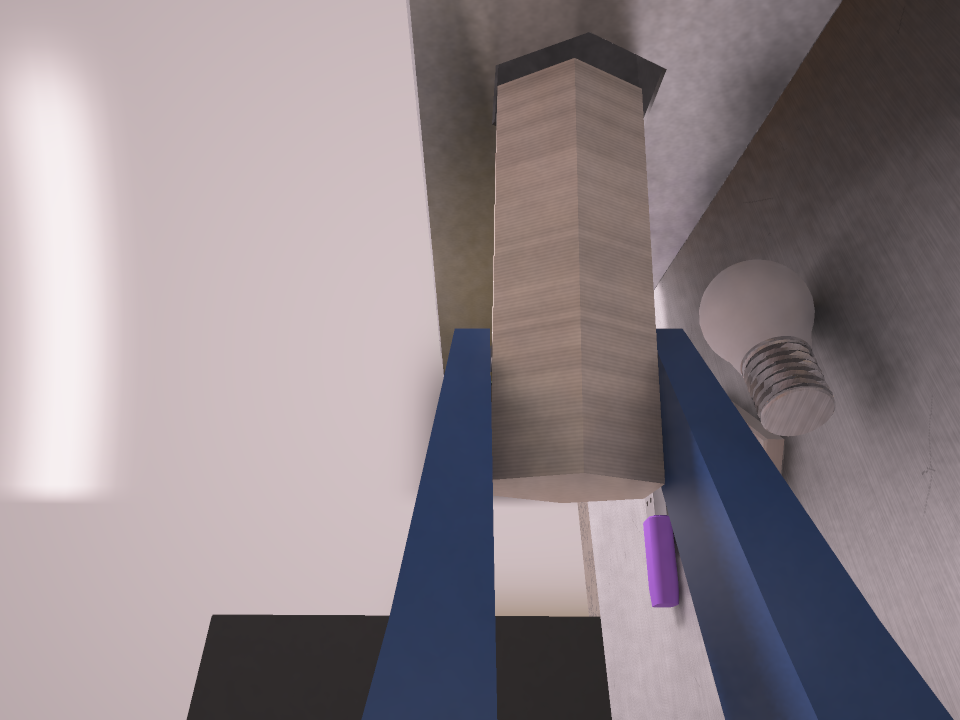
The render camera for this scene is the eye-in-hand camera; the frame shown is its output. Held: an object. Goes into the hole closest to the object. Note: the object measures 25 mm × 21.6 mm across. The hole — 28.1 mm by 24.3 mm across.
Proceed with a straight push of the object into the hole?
Not yet. Swing the object's rear end 2° to the far side, pivoting on its tip. Shift the object 1 mm right and 2 mm to the near side. Then push it straight in.
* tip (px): (565, 114)
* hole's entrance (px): (574, 98)
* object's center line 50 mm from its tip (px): (570, 422)
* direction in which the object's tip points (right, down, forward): [0.02, -0.94, 0.33]
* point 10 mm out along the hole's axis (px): (576, 154)
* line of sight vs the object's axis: 53°
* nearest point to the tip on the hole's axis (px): (574, 106)
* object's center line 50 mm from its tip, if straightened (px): (575, 425)
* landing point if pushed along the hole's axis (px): (565, 105)
